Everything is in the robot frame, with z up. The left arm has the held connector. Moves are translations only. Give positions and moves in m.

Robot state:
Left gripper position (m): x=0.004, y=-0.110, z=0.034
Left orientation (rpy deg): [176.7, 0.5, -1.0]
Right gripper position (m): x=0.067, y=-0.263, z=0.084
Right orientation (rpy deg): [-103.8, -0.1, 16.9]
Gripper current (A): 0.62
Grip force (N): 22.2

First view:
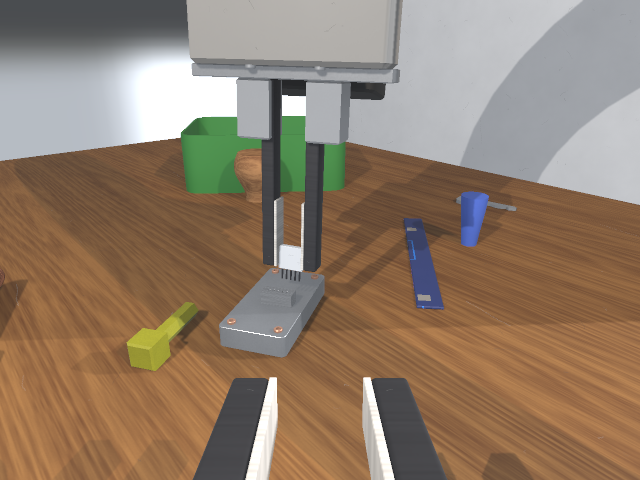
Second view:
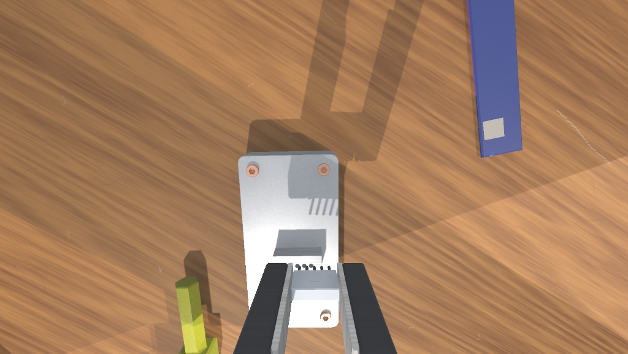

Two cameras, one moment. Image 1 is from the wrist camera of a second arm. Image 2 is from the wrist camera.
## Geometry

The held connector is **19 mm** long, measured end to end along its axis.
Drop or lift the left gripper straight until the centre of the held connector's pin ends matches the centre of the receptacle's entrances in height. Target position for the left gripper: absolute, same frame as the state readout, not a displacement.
x=0.004, y=-0.110, z=0.028
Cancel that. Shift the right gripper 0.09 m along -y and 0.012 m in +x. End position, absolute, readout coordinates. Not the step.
x=0.079, y=-0.353, z=0.084
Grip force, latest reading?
22.2 N
